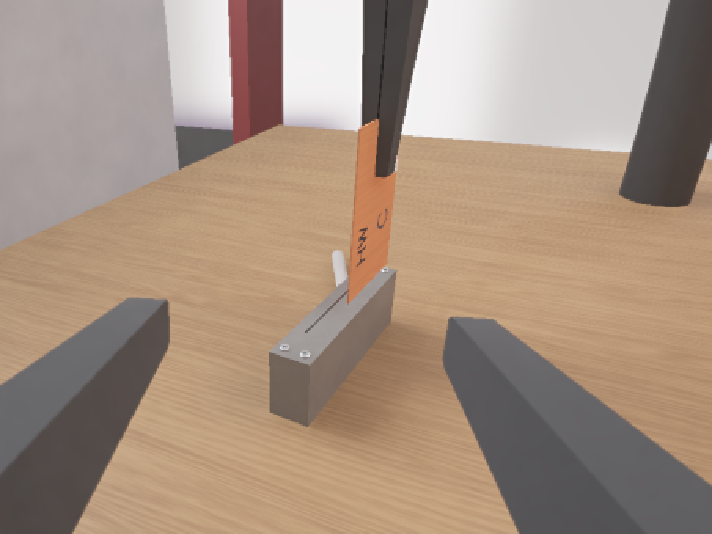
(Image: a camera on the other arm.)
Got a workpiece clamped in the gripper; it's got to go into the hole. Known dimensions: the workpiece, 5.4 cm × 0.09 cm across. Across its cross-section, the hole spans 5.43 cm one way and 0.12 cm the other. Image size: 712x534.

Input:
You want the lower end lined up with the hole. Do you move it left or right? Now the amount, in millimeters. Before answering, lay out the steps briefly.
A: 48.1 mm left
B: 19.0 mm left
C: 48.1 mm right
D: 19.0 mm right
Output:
Lower end at (368, 282), hole at (330, 308)
Gap along the axis ≈ 6.7 mm
Pushed straight in, it lands at (367, 293)
Its miss has a component of 36.3 px right
Scale that way ≈ 1.91 px/mm
Offset = 36.3 / 1.91 = 19.0 mm
Answer: B
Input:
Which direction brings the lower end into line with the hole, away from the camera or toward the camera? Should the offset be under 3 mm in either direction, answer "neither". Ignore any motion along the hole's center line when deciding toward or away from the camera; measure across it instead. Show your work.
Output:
Lower end at (368, 282), hole at (330, 308)
Gap along the axis ≈ 6.7 mm
Pushed straight in, it lands at (367, 293)
Its miss has a component of 17.8 px away from the camera
Scale that way ≈ 0.9 px/mm
Offset = 17.8 / 0.9 = 19.8 mm
Answer: Toward
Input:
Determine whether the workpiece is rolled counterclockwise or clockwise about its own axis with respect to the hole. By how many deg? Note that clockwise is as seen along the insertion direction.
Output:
0 degrees
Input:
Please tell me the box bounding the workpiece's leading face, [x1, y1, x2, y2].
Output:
[348, 264, 386, 302]
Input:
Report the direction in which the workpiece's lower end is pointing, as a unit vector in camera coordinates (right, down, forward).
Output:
[0.02, 0.88, 0.48]
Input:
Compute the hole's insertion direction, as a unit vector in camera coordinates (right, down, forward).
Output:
[0.02, 0.88, 0.47]
